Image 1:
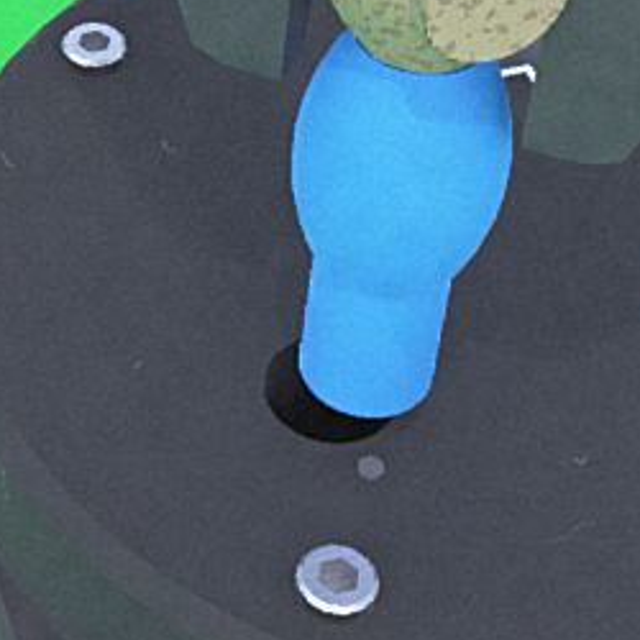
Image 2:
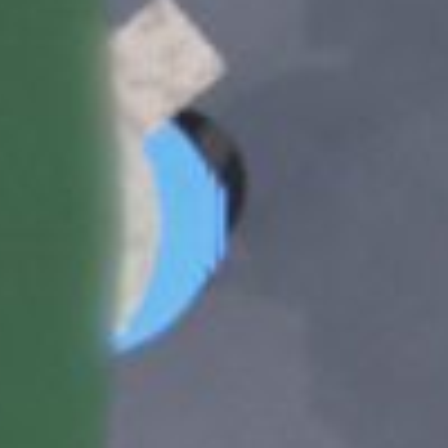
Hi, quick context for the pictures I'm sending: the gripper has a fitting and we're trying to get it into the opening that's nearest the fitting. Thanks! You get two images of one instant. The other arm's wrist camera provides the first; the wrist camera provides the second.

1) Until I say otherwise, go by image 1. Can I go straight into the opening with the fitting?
No. Tilt the fitting's rear end 7° to the near side, pivoting on its tip. Move the fitting 2.4 mm left and 0.5 mm to the far side. Then guide it straight in.
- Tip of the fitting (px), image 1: (364, 372)
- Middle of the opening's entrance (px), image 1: (330, 389)
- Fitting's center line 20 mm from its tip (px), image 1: (397, 175)
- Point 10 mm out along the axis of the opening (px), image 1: (343, 307)
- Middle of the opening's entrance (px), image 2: (170, 184)
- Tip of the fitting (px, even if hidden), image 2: (154, 221)
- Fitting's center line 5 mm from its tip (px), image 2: (139, 221)
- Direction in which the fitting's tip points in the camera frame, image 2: [0.12, 0.00, 0.99]
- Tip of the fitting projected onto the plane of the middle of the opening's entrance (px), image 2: (170, 220)
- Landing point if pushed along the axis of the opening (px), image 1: (360, 399)
